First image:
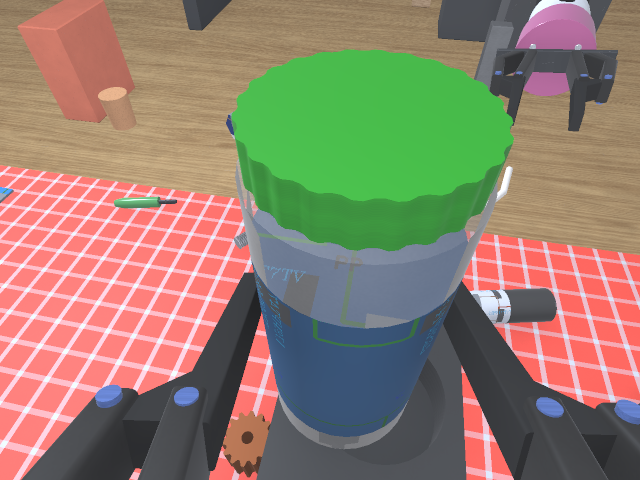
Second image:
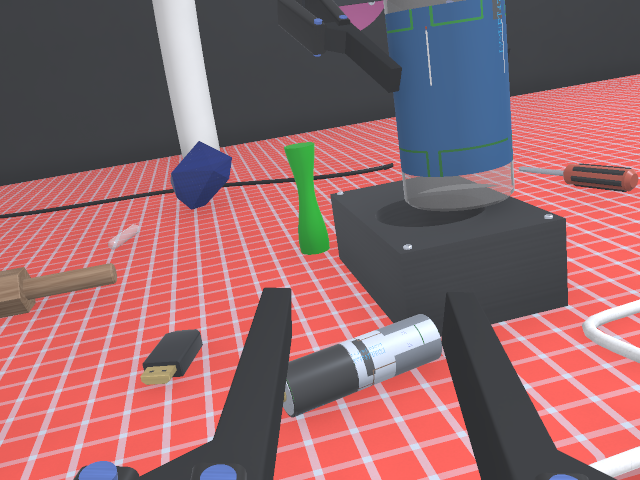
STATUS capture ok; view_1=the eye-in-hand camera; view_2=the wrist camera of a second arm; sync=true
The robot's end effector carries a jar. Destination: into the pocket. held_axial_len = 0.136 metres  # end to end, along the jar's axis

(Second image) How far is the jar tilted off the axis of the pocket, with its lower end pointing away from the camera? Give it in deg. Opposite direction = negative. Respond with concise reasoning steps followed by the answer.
If it were straight, the jar would be seen about 75° from end-on
It's seen about 75° from end-on
Its top leans 75 - 75 = 0°
=> 0
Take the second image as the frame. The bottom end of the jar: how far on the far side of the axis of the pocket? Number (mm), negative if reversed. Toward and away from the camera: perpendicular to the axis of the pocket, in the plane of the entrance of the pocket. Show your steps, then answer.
The second image: lower end at [458, 196], pocket at [429, 209]
The first image: lower end at [342, 380], pocket at [378, 391]
Let g be the gap along the axis, d the offset away from the second image's camera, and s the offset to the right in the second image
s ≈ 16.0 mm
In the second image it looks 5.5 mm out along the axis: 0.96 g + 0.28 d - 0.01 s = 5.5
In the first image it looks -0.8 mm out along the axis: 0.38 g - 0.9 d + 0.19 s = -0.8
Solving: g = 4.1 mm, d = 6.0 mm
=> 6.0
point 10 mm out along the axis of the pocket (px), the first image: [381, 382]
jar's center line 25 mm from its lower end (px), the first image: [344, 355]
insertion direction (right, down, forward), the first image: [0.00, 0.67, 0.75]
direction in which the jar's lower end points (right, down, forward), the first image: [0.00, 0.67, 0.75]
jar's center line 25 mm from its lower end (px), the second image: [455, 151]
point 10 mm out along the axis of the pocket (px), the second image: [428, 191]
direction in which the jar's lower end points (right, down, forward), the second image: [0.14, 0.94, 0.30]
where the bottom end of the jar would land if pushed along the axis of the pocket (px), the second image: [459, 203]
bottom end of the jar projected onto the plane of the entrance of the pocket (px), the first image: [341, 383]
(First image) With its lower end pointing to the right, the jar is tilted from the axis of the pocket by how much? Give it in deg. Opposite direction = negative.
0
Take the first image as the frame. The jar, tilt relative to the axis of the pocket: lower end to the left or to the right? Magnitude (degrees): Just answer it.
0°
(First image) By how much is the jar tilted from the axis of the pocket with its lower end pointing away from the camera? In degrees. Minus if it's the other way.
0
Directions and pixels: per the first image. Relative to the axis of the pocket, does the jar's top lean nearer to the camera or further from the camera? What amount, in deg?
0°
